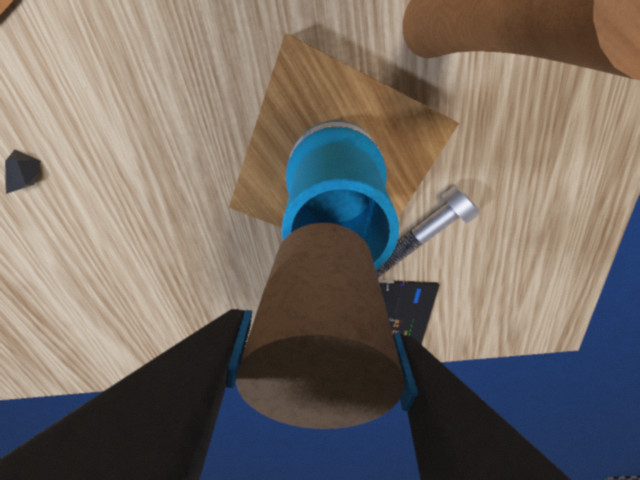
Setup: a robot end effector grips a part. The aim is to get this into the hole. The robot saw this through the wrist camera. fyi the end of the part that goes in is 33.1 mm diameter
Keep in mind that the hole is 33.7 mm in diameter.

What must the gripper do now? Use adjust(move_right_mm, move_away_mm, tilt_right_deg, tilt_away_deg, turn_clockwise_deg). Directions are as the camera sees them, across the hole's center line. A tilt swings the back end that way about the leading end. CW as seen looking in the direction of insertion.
adjust(5.6, -3.6, 1, -4, 0)
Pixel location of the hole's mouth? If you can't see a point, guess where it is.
[340, 235]
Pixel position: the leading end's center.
[323, 263]
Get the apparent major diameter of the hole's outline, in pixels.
99 px
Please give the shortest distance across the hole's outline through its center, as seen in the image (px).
85 px
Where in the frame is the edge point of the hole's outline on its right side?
[389, 233]
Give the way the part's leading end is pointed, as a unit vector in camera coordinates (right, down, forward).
[0.03, -0.57, 0.82]
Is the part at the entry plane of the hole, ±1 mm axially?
No
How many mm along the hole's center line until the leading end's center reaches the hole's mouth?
11.2 mm
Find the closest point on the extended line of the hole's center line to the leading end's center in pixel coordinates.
[341, 253]
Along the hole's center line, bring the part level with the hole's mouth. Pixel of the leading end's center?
[324, 244]
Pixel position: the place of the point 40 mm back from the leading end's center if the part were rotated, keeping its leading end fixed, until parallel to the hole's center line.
[322, 373]
